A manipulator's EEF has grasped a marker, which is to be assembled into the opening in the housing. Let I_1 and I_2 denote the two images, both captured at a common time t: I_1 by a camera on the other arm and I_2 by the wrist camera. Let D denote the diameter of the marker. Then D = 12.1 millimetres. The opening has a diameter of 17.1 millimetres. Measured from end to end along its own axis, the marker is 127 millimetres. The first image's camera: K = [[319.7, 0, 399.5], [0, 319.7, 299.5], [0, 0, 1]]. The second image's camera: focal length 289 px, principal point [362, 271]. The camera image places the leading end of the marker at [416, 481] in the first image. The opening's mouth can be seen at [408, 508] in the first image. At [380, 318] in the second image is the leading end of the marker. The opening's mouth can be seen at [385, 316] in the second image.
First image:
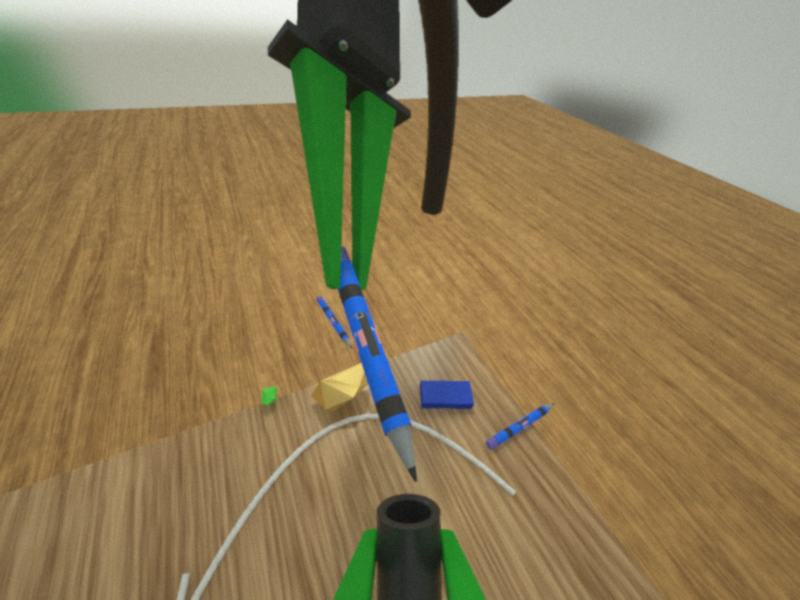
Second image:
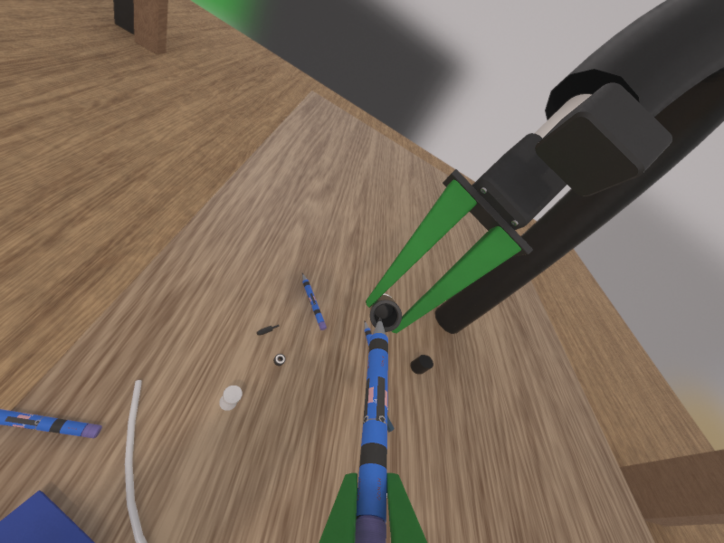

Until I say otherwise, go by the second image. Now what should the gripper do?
Swing the marker's tail end 4° right and 33° up in the image, pivoting on its leading end. Shift the marker 5 mm right. Then guide it straight in.
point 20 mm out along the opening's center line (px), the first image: [407, 453]
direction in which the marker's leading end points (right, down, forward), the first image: [0.35, 0.78, -0.52]
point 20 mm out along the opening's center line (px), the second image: [387, 321]
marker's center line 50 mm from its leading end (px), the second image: [377, 378]
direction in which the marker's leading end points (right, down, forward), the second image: [0.08, -0.55, 0.83]
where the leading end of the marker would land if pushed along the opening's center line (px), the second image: [379, 316]
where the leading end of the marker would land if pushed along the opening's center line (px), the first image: [416, 503]
